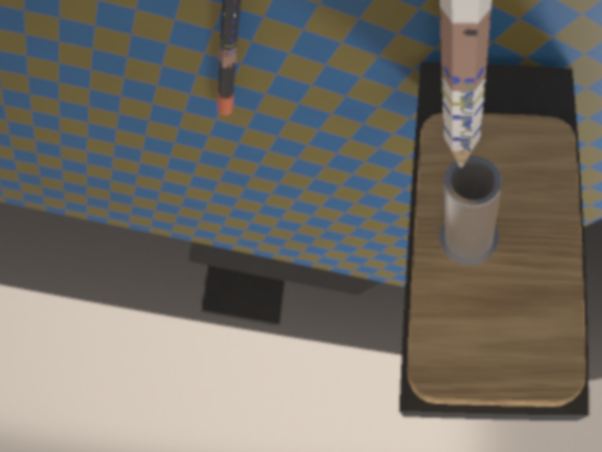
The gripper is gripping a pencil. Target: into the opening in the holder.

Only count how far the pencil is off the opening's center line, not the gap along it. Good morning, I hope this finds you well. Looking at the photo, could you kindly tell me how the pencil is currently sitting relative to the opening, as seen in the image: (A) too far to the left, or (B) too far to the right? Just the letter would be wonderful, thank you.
A
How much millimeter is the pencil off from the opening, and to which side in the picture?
4 mm to the left
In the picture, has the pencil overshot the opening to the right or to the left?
It has overshot to the left.
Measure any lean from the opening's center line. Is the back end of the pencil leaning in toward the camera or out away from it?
toward
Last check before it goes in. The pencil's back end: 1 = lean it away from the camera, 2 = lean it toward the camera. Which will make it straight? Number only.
1
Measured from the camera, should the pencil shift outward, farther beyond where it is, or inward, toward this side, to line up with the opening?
Inward
